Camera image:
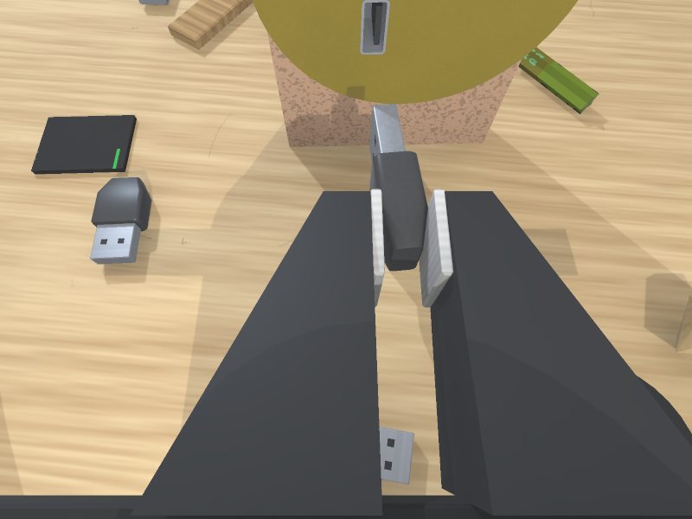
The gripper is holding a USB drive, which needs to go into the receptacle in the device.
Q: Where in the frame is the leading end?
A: (381, 125)

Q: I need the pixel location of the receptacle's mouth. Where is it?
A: (374, 28)

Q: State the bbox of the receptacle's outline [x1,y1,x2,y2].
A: [362, 2, 387, 52]

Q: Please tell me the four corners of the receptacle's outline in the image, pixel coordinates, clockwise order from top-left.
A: (364, 2), (387, 2), (382, 52), (362, 52)

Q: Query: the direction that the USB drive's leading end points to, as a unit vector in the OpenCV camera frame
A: [-0.10, -0.91, 0.40]

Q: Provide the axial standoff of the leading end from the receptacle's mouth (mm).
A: 27.8

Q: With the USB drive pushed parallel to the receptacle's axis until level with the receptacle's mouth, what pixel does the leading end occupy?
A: (374, 28)

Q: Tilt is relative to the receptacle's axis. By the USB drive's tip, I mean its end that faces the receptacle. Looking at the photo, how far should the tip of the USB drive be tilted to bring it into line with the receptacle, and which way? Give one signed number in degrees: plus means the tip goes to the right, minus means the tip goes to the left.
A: 4°

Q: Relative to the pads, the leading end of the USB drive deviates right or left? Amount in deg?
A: 6° left

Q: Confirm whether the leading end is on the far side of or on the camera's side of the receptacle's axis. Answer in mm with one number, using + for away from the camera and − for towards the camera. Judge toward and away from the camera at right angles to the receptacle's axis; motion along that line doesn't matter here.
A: 0.0

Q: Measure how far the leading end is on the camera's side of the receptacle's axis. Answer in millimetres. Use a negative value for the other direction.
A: 0.0
